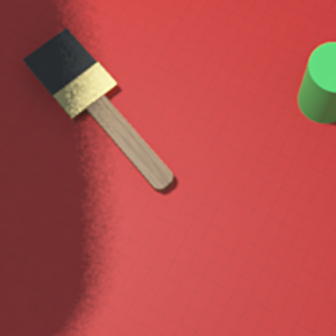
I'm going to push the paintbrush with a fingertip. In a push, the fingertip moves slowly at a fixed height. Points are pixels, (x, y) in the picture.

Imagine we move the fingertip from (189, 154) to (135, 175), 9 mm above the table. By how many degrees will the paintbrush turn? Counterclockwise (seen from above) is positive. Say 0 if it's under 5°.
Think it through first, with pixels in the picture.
In the picture, it goes mostly left.
The center of mass is at (92, 100).
The push's line passes below the center of mass.
Pushing left, below the center of mass, turns it clockwise.
Answer: -15
